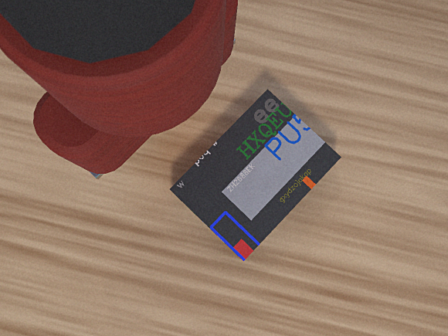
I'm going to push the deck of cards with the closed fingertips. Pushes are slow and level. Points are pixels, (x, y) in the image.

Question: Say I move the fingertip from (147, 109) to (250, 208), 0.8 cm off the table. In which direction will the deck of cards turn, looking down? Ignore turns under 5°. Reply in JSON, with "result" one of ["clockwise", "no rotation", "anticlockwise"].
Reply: {"result": "anticlockwise"}
